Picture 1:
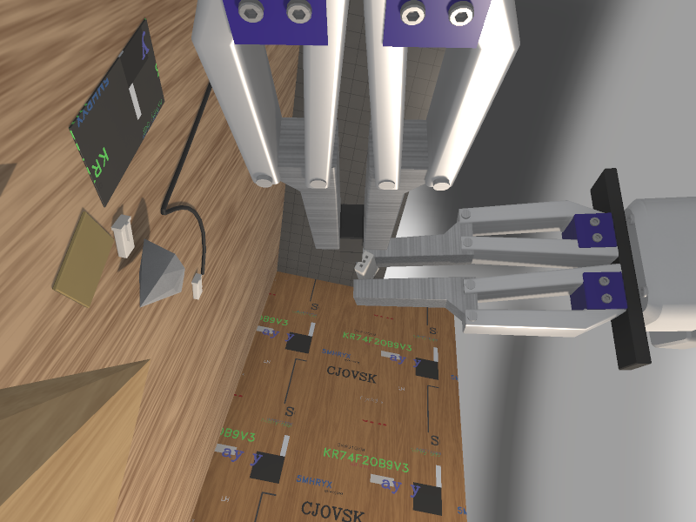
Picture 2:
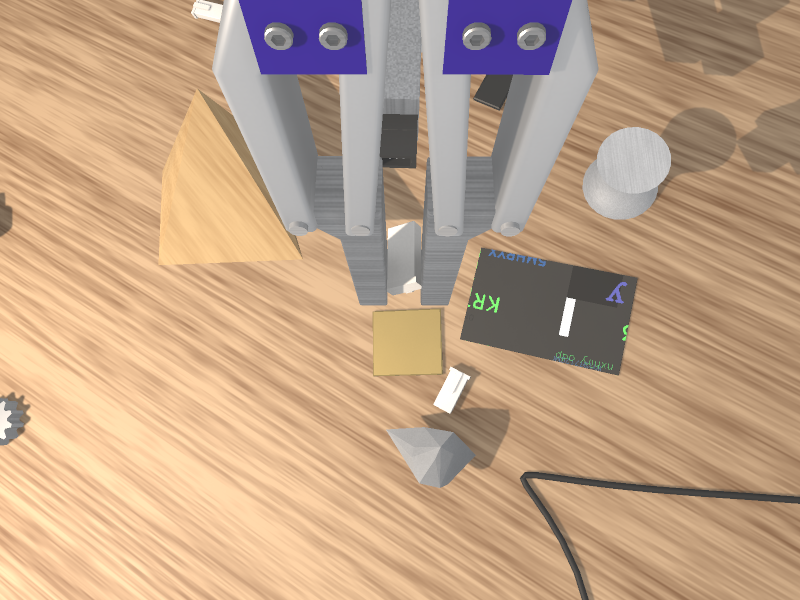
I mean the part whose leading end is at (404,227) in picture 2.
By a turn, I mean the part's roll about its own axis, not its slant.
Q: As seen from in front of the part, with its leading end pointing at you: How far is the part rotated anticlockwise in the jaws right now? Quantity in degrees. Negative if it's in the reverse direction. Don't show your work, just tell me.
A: -31
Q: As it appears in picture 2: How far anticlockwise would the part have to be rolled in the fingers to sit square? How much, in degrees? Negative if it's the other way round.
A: -31
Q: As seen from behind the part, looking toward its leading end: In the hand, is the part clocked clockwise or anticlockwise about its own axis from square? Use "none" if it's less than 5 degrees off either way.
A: Anticlockwise
